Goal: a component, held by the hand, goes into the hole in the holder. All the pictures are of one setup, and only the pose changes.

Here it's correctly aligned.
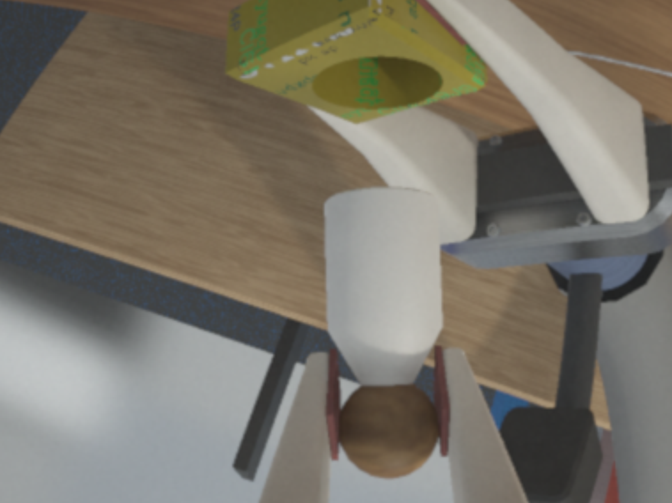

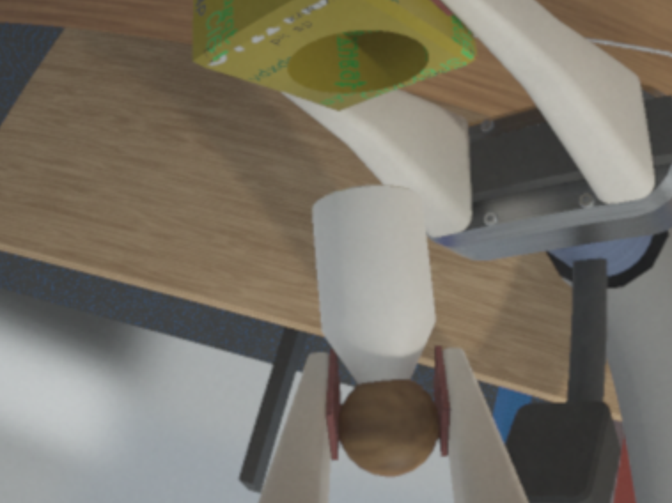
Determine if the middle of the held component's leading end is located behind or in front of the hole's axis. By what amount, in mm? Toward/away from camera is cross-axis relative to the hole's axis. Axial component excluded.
Behind, 15.8 mm
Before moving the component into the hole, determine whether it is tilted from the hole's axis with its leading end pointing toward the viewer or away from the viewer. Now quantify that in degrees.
Away, 5°
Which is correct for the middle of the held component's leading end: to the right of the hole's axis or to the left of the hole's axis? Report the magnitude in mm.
Left, 0.9 mm
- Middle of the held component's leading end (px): (367, 203)
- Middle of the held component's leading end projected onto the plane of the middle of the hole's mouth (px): (357, 94)
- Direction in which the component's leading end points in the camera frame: [-0.10, -0.99, 0.04]

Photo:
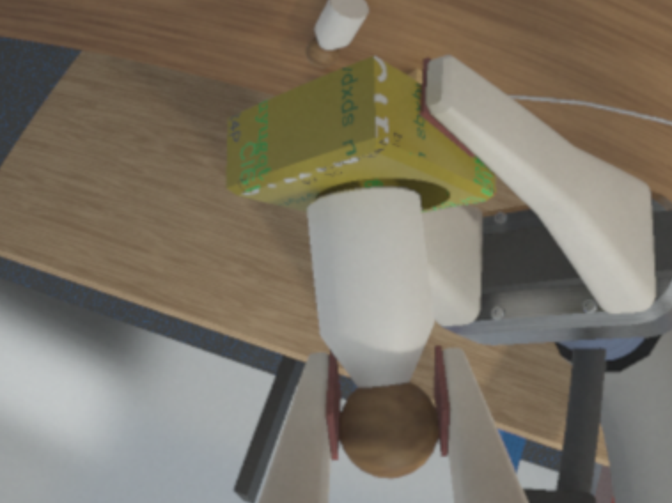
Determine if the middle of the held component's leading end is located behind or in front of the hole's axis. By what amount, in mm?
In front, 1.5 mm
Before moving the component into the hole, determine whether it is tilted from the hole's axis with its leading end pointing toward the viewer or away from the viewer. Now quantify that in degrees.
Toward, 2°
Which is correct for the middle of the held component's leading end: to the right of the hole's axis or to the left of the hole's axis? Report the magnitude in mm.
Left, 4.4 mm
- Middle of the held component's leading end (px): (363, 202)
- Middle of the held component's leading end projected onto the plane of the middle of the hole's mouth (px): (363, 197)
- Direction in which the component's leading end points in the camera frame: [-0.11, -0.99, -0.05]

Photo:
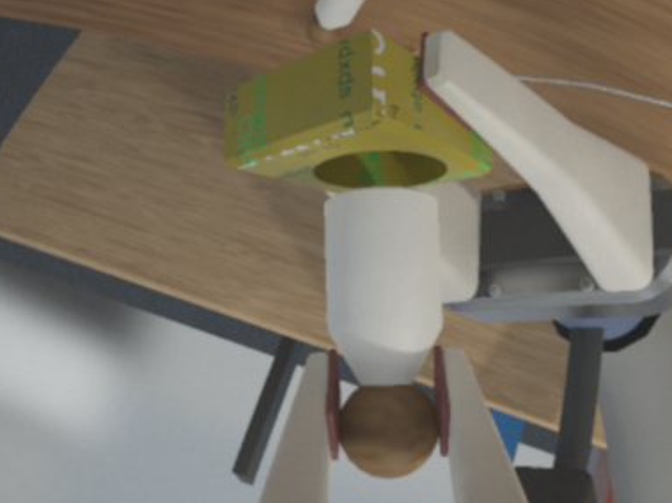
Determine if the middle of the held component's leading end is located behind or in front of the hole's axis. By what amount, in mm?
In front, 0.6 mm
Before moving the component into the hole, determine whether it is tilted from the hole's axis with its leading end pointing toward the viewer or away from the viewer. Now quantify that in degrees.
0°
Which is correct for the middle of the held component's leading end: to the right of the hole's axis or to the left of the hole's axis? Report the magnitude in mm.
0.0 mm
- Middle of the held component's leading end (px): (380, 201)
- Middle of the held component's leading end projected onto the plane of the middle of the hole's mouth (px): (380, 171)
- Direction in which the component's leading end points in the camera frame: [-0.03, -1.00, -0.05]

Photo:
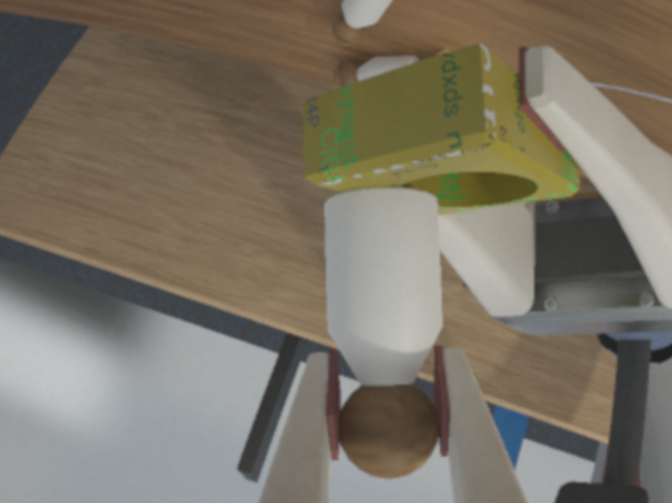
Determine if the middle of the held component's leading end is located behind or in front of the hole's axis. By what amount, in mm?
Behind, 5.1 mm
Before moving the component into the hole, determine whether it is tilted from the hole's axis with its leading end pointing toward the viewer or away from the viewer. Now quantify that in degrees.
0°
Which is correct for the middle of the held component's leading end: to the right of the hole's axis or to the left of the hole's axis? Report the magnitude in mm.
Left, 18.6 mm
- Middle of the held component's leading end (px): (380, 201)
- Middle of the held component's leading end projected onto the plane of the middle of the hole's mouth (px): (380, 199)
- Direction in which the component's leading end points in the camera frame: [-0.03, -1.00, -0.05]

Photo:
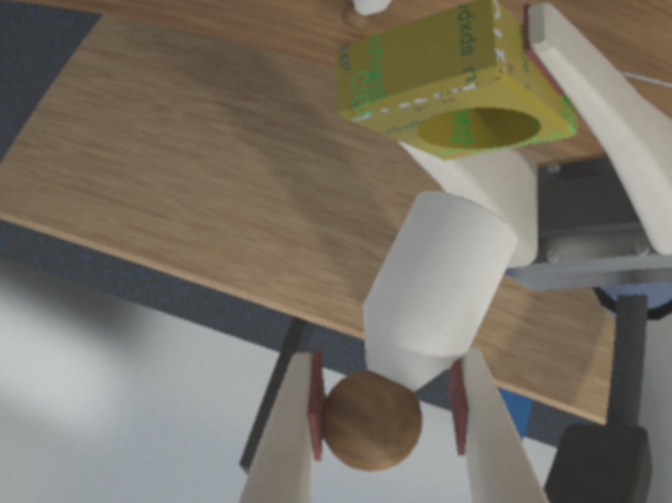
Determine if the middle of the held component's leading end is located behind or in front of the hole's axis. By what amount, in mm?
In front, 6.2 mm
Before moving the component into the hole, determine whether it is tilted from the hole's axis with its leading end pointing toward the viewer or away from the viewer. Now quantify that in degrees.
Away, 9°
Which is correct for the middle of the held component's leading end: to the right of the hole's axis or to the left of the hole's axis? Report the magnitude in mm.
Left, 3.8 mm
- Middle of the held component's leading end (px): (467, 218)
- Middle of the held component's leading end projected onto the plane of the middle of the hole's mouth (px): (462, 121)
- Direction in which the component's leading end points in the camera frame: [0.43, -0.90, 0.04]

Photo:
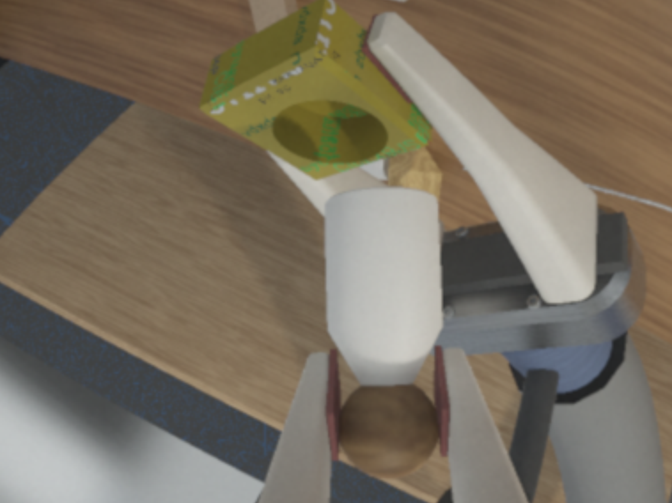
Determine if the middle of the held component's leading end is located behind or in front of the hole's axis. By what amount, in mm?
In front, 14.8 mm
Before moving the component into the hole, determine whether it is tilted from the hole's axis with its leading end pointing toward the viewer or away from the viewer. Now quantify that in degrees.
Toward, 13°
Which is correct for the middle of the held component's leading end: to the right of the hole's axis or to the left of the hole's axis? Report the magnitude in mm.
Right, 13.9 mm
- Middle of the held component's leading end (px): (380, 201)
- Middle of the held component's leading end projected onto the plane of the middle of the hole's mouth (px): (390, 107)
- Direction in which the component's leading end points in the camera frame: [-0.03, -1.00, -0.05]

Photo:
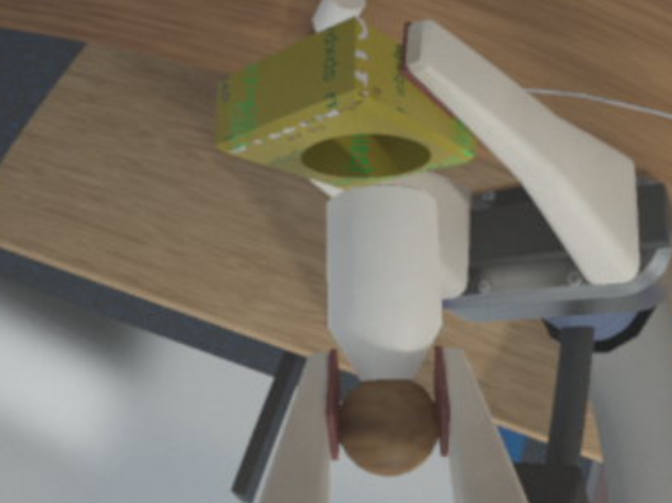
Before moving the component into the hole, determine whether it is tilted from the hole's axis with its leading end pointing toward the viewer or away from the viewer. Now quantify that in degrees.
Away, 4°
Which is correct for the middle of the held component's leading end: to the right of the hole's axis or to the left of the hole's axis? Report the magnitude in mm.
Right, 3.3 mm
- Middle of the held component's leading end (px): (381, 203)
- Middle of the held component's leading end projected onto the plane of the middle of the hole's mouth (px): (380, 157)
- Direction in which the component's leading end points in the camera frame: [-0.03, -1.00, 0.06]
